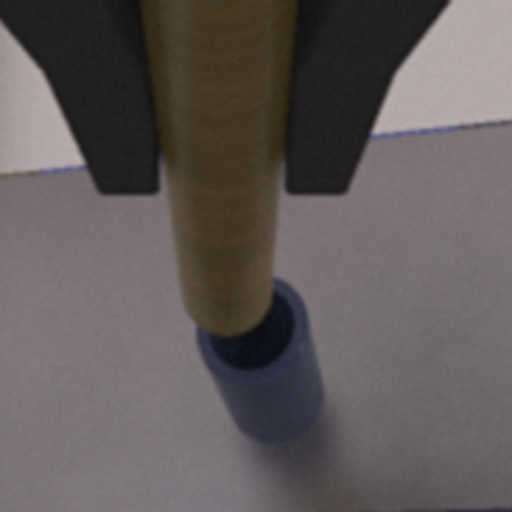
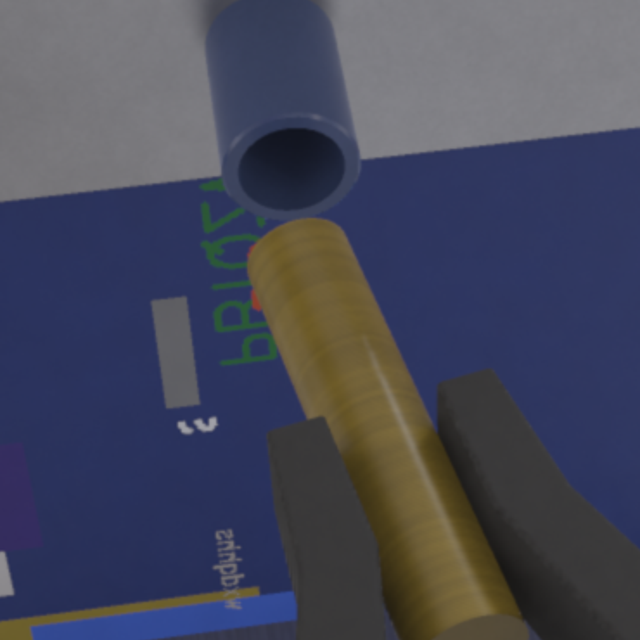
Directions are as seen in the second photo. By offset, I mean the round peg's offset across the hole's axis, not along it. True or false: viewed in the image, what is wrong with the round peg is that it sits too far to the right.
False

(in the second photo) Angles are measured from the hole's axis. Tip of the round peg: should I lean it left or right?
Right.

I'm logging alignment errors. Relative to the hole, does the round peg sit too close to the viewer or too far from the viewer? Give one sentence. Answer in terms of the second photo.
It sits too far from the viewer.

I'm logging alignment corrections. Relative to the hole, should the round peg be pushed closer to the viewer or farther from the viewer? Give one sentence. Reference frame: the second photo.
It should be pushed closer to the viewer.

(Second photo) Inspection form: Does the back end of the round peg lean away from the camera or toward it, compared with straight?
The back end leans 5° away from the camera.

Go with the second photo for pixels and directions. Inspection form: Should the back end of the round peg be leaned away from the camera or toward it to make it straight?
The back end should be leaned 5° toward the camera.

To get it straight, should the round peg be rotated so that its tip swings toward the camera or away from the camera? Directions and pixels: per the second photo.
Away from the camera
